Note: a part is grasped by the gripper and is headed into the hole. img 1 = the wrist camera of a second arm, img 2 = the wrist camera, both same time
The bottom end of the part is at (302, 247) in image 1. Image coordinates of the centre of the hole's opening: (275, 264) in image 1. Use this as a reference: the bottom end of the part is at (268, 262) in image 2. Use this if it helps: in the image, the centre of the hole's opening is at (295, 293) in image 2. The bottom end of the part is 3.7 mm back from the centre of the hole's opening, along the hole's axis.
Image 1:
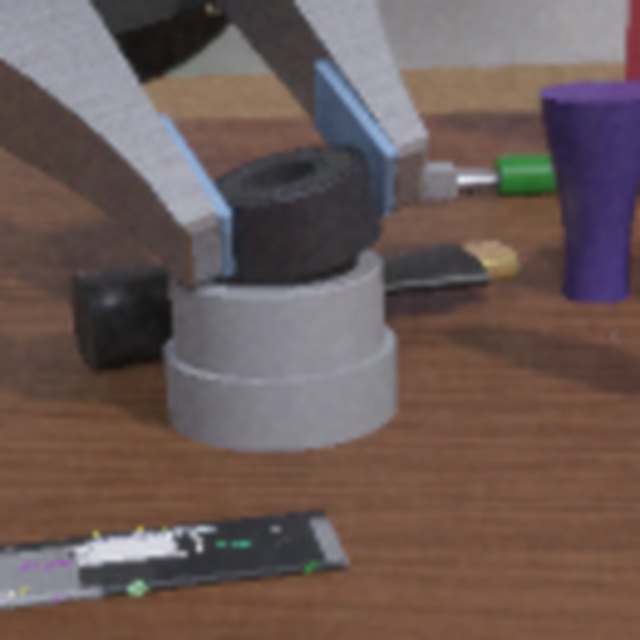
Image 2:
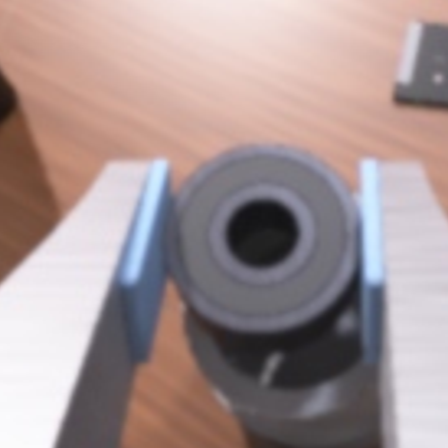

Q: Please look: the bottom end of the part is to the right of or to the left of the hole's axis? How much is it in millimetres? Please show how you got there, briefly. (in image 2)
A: Leading end at (268, 262), hole at (295, 293)
Gap along the axis ≈ 3.7 mm
Pushed straight in, it lands at (274, 269)
Its miss has a component of 22.1 px left
Scale that way ≈ 6.01 px/mm
Offset = 22.1 / 6.01 = 3.7 mm
So: Left, 3.7 mm

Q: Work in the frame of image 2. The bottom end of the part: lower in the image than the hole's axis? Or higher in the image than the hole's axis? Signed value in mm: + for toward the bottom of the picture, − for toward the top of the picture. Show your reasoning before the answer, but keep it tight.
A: Leading end at (268, 262), hole at (295, 293)
Gap along the axis ≈ 3.7 mm
Pushed straight in, it lands at (274, 269)
Its miss has a component of 25.3 px toward the top of the picture
Scale that way ≈ 6.01 px/mm
Offset = 25.3 / 6.01 = 4.2 mm
So: -4.2
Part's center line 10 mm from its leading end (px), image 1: (289, 194)
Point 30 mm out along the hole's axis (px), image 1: (266, 98)
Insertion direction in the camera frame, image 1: [0.06, 0.93, 0.36]
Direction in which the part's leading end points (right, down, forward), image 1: [0.24, 0.88, 0.41]
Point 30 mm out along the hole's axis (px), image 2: (243, 229)
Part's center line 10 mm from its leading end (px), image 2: (264, 241)
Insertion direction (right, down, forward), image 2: [0.20, 0.46, 0.87]
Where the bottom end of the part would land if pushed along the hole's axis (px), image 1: (302, 267)

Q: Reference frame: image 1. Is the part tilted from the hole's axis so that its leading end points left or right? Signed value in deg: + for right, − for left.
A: 11

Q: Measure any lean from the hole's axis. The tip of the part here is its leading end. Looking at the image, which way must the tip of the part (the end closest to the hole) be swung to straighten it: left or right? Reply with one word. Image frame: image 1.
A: left

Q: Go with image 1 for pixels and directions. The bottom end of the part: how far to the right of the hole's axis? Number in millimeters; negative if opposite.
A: 5.0

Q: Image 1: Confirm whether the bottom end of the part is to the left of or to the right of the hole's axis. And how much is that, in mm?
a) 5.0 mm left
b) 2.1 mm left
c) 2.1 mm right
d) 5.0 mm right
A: d
